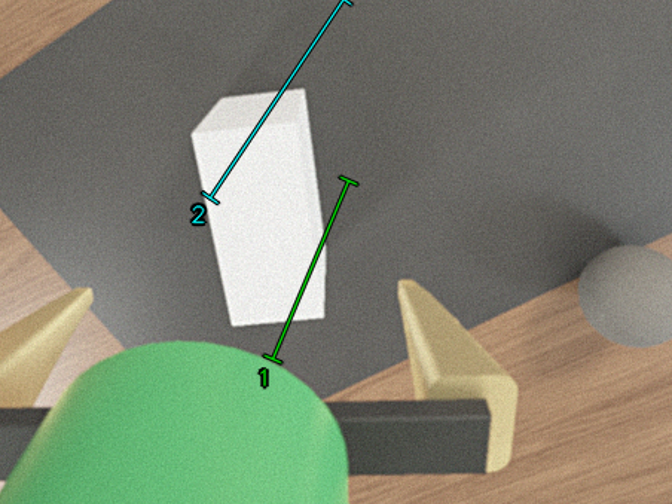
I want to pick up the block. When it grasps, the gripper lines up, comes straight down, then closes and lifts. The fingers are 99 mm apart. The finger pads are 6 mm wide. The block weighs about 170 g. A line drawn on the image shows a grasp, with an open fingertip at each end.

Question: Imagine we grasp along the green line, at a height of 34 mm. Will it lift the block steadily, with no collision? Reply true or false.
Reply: false
